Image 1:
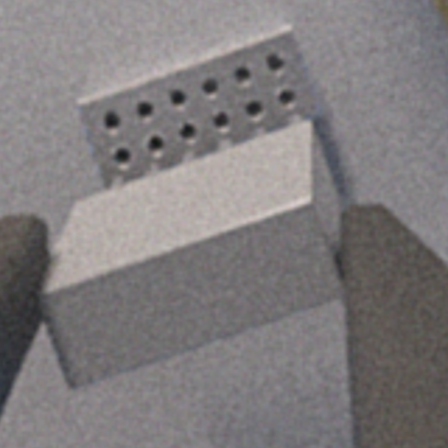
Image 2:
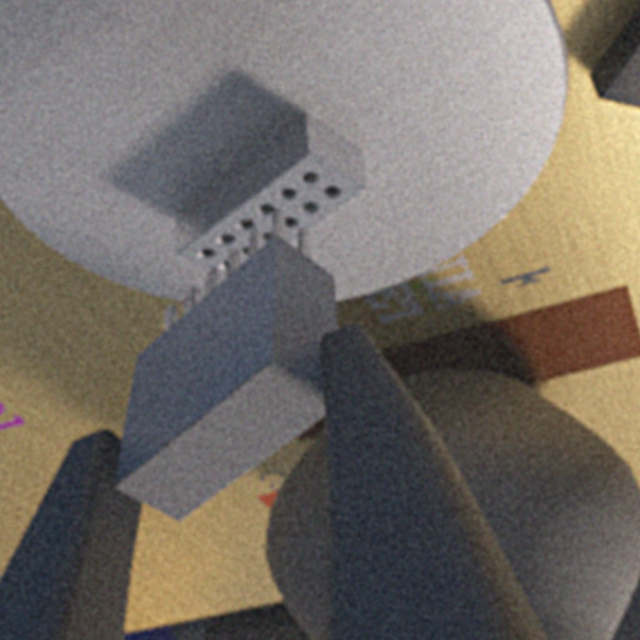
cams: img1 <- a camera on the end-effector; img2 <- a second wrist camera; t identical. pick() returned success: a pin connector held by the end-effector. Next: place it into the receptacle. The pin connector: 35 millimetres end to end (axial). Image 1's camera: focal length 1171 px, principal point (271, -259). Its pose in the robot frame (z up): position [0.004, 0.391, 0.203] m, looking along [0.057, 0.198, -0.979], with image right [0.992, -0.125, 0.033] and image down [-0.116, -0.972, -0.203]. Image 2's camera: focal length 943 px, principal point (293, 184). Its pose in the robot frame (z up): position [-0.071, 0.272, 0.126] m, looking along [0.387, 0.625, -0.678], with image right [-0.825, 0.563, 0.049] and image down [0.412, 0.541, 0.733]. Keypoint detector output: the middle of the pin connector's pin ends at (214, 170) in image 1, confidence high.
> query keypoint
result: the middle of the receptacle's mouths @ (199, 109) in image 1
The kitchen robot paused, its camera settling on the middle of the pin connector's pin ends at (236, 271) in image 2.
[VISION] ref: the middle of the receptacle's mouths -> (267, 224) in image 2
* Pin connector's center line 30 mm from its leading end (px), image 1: (193, 275)
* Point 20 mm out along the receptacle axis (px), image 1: (195, 125)
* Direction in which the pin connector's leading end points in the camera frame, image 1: [0.03, -0.02, 1.00]
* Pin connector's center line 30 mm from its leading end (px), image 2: (224, 419)
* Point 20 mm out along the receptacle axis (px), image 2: (271, 322)
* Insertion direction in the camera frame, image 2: [-0.05, -0.73, 0.68]
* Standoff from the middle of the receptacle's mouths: 13 mm
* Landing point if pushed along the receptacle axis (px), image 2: (235, 206)
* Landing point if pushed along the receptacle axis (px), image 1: (216, 156)

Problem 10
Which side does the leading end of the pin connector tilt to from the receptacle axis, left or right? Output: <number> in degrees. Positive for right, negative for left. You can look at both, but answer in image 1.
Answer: 3.5

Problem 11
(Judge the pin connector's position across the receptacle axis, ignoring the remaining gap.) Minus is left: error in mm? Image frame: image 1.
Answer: 3 mm

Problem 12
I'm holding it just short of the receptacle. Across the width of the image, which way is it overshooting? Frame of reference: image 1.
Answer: To the right.

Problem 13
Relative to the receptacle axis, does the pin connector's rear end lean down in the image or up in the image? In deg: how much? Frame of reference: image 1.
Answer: Down, 12.8 deg

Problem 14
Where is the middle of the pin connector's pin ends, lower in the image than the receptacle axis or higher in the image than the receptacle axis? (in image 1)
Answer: Lower

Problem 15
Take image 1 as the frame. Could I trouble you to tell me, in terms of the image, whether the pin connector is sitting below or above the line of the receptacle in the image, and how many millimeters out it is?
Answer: Below, 7 mm

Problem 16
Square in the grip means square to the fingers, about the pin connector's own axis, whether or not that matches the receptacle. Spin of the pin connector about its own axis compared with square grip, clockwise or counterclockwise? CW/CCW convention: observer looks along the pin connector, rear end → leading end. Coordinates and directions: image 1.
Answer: Counterclockwise
